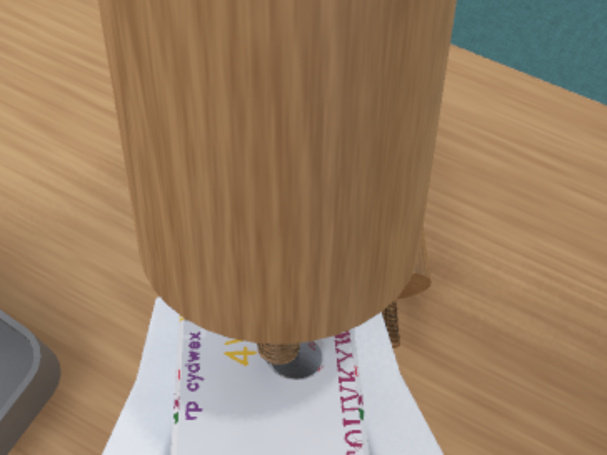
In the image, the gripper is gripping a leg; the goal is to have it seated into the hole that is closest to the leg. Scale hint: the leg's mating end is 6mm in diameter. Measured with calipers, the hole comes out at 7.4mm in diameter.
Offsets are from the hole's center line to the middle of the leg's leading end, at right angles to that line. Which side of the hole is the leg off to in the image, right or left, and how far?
Left, 2 mm
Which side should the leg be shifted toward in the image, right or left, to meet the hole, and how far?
Right, 2 mm
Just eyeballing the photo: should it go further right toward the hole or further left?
It should go further right.
